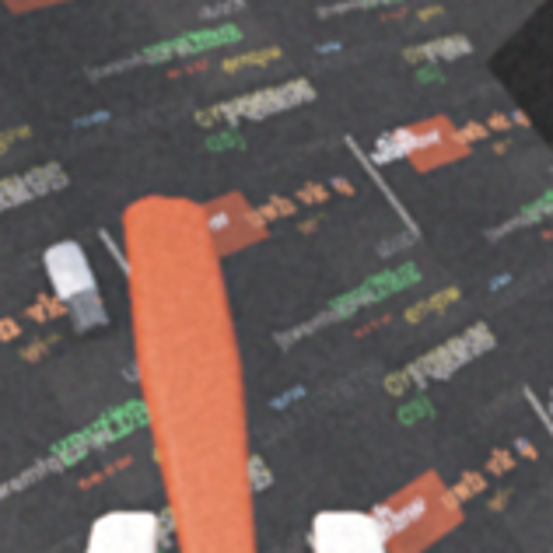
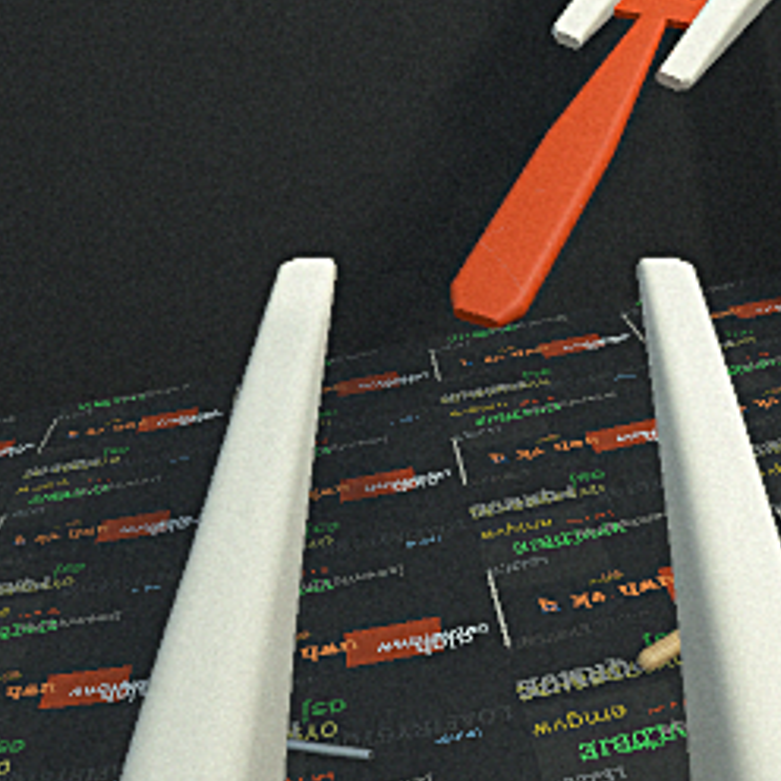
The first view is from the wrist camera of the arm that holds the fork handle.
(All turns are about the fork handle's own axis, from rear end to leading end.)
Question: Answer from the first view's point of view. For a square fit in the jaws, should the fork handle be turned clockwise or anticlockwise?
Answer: Anticlockwise
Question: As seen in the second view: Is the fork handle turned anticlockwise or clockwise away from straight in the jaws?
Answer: Anticlockwise
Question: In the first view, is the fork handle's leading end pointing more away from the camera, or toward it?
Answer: Away
